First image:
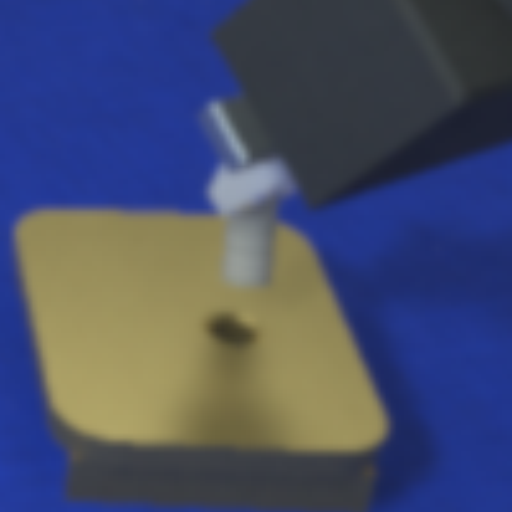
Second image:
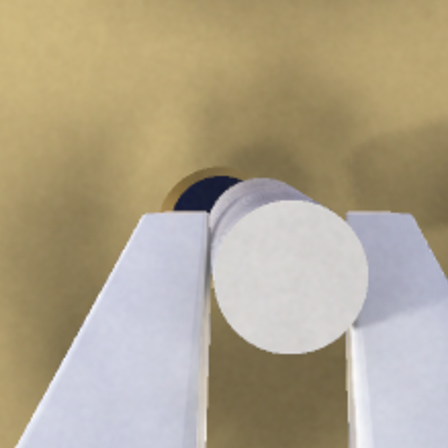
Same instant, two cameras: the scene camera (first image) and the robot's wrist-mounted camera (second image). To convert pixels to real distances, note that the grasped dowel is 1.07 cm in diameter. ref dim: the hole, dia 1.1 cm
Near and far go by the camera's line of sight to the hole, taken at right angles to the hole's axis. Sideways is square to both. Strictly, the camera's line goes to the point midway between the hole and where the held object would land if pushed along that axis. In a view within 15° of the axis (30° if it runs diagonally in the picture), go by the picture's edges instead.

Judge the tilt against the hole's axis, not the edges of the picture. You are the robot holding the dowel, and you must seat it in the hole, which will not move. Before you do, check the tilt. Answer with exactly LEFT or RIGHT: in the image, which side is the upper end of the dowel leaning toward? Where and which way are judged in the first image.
LEFT
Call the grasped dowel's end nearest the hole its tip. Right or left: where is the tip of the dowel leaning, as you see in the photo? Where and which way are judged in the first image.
right
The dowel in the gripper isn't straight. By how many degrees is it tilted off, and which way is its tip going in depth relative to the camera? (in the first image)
10°, tip toward the camera
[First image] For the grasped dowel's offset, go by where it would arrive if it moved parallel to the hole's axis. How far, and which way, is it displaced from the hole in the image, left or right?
1 mm right
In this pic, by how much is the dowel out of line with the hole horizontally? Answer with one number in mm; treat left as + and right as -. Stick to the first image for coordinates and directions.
-1 mm
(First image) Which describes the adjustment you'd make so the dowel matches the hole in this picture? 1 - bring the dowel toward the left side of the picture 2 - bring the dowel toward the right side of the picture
1
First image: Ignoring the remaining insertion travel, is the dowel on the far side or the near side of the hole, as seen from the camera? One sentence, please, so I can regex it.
It is on the far side.
